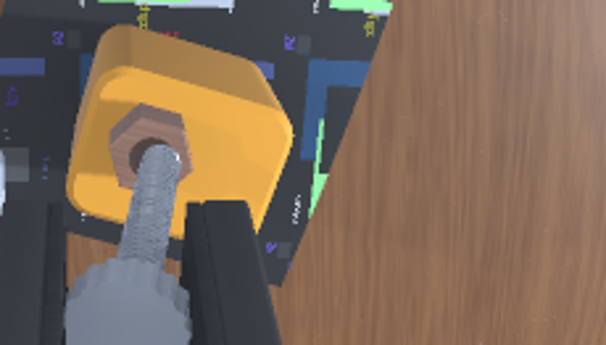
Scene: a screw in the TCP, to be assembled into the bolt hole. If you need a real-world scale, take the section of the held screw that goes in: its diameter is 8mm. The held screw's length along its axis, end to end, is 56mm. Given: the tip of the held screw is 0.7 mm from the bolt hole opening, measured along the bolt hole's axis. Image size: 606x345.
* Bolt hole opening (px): (151, 159)
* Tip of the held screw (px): (161, 161)
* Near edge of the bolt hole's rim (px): (149, 137)
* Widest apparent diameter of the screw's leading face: 38 px
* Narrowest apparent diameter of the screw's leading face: 34 px
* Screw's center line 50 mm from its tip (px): (129, 311)
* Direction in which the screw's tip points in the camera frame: [0.17, -0.46, 0.87]
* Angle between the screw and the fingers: 12 degrees
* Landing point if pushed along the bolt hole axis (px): (161, 160)
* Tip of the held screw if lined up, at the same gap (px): (151, 160)
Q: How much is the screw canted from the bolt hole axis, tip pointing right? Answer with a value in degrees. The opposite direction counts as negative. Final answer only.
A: 8
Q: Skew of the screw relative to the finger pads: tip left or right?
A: Right
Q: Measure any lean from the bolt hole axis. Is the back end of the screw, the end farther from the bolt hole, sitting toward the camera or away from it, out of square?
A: Away from it
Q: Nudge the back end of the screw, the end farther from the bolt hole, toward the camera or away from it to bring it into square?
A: Toward the camera
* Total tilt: 9 degrees
